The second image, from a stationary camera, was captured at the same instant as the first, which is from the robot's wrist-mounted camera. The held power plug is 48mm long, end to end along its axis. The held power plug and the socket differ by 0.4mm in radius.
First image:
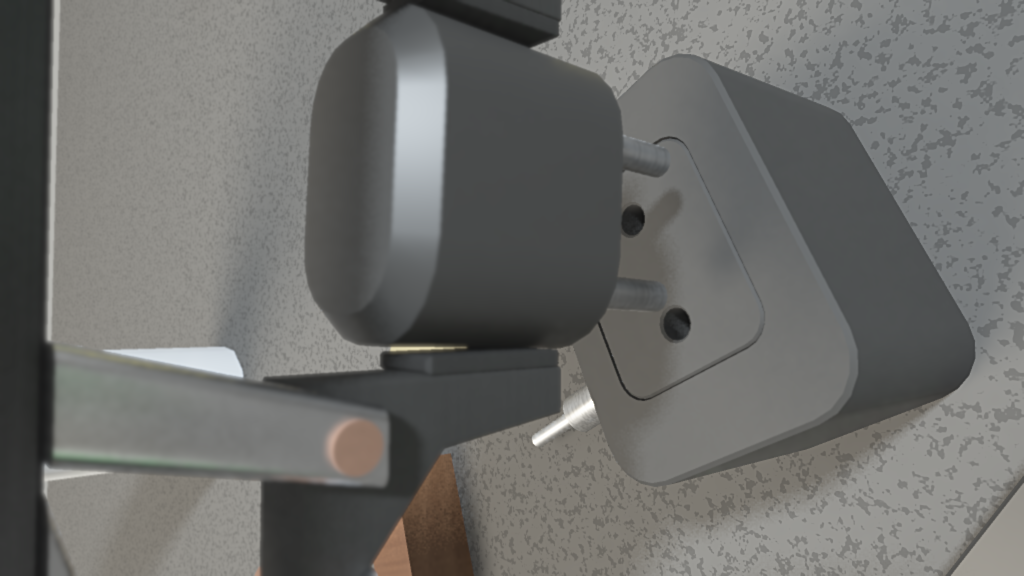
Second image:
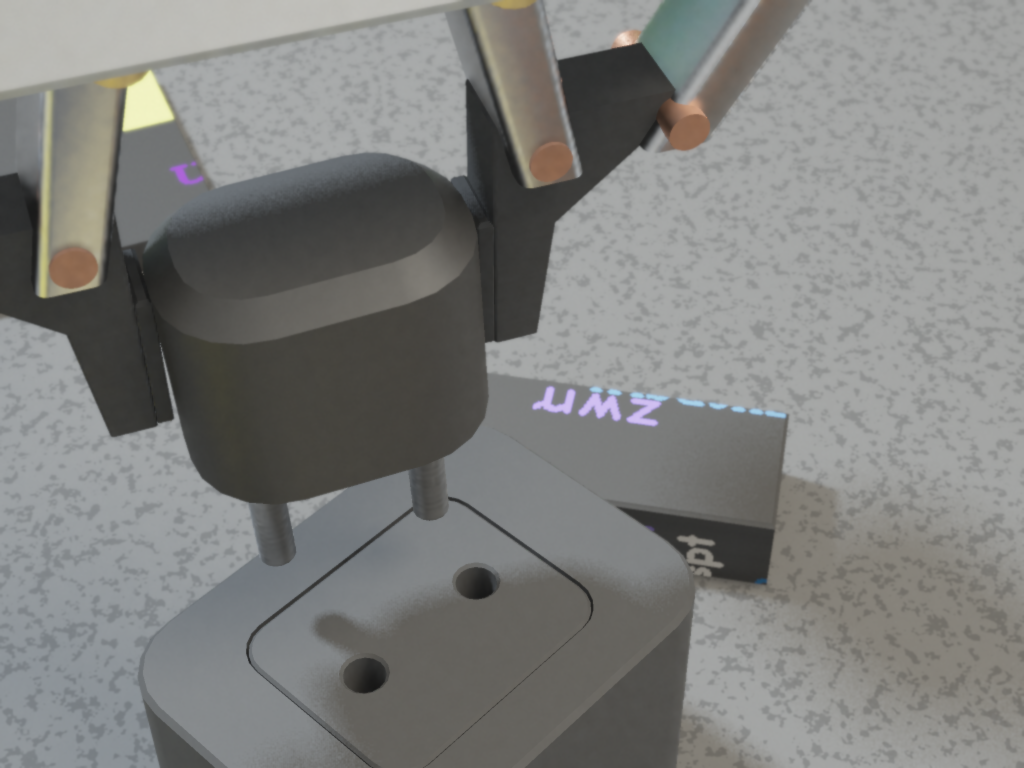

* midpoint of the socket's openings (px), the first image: [652, 270]
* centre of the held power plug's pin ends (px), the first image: [658, 229]
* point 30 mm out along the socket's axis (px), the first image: [508, 262]
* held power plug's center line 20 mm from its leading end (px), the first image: [556, 210]
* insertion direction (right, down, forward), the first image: [0.76, 0.02, 0.65]
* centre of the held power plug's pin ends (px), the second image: [355, 531]
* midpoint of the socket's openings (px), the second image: [421, 626]
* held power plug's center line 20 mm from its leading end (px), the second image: [337, 416]
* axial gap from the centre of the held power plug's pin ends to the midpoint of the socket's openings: 10 mm
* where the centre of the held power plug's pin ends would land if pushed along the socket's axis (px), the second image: [360, 583]
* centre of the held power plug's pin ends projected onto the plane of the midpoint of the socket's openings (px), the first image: [699, 234]

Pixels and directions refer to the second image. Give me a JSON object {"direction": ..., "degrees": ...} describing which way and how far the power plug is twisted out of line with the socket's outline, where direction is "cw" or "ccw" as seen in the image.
{"direction": "cw", "degrees": 27}

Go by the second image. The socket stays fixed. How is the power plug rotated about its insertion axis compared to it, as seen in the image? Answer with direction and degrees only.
clockwise 27 degrees

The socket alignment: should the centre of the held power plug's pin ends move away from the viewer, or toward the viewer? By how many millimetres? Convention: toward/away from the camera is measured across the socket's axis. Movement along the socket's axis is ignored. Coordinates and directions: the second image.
7 mm toward

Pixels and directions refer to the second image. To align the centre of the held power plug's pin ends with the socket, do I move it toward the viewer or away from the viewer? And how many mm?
7 mm toward

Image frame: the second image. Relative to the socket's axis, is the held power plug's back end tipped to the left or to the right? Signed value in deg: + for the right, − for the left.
-2

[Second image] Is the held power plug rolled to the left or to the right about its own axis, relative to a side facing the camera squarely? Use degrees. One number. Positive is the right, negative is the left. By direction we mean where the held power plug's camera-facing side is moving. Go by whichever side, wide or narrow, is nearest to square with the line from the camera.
9

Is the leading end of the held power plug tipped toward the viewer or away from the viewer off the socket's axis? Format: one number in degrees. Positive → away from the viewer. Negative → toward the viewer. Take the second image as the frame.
1

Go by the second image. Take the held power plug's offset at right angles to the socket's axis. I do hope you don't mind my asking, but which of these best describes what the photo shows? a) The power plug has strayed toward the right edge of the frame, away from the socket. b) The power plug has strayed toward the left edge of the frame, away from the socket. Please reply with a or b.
b

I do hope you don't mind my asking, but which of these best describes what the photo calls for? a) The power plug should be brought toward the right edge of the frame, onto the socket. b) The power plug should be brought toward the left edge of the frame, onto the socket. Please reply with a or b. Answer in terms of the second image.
a
